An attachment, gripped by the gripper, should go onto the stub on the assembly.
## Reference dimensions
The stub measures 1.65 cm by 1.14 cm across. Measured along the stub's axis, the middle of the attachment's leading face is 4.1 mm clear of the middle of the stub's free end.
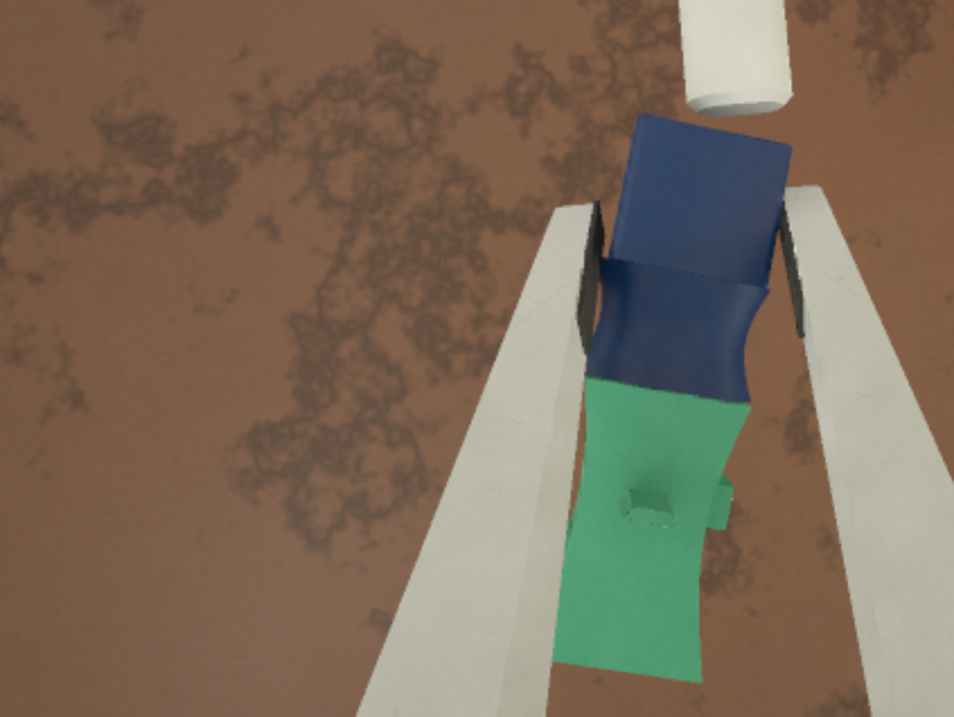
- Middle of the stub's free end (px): [740, 109]
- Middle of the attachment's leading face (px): [708, 139]
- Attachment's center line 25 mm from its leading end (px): [679, 296]
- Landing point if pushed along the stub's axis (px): [706, 114]
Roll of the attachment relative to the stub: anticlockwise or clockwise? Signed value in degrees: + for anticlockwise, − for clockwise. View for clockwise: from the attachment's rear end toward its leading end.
-9
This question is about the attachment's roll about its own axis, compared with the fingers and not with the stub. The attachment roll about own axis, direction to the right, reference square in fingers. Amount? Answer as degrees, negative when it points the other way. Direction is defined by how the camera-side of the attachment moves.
9
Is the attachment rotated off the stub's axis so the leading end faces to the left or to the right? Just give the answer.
Right
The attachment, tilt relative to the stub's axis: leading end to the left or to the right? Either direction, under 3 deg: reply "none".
Right
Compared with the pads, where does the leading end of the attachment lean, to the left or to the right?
Right
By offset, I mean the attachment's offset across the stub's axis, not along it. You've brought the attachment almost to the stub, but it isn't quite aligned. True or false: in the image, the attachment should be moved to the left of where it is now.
False
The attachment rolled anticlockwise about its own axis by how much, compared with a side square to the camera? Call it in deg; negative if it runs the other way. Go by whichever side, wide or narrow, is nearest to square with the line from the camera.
-6
